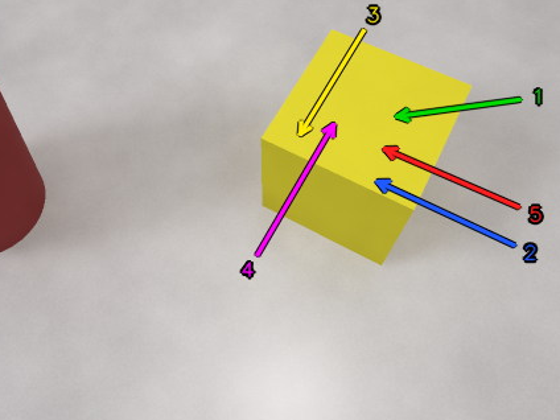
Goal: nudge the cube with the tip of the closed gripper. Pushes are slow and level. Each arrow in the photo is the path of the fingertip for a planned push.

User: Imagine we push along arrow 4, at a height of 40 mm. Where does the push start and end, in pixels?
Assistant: From (257, 254) to (333, 124)

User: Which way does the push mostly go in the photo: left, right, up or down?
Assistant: up

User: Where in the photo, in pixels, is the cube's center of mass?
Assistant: (357, 151)

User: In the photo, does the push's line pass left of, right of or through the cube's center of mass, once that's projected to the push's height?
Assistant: Left of it

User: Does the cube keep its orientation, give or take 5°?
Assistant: No
